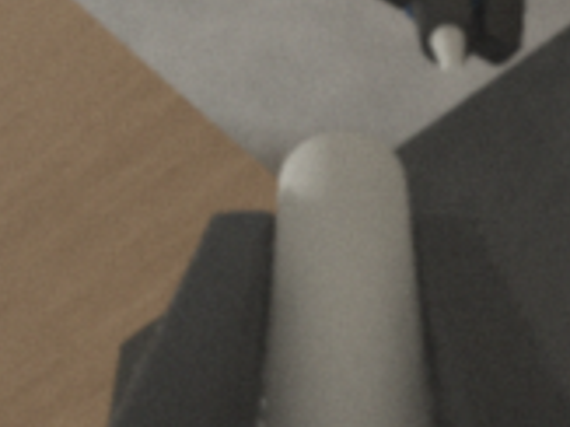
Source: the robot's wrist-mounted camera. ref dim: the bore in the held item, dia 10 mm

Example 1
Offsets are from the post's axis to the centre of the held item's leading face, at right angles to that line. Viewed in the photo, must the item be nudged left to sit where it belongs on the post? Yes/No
No
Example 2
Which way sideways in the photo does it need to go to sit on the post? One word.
right
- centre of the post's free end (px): (454, 72)
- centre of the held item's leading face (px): (342, 185)
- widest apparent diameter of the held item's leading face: 125 px
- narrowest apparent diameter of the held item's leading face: 109 px
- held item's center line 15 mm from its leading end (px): (344, 280)
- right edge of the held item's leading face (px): (405, 179)
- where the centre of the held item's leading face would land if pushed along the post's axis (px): (340, 74)
